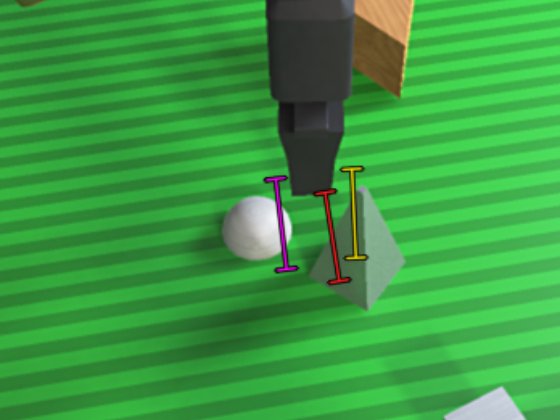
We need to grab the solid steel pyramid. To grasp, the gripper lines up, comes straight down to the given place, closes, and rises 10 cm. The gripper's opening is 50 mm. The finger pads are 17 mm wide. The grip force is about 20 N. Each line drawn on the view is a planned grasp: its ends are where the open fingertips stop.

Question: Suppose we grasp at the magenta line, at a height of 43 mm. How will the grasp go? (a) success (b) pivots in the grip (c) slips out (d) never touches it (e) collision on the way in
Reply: d
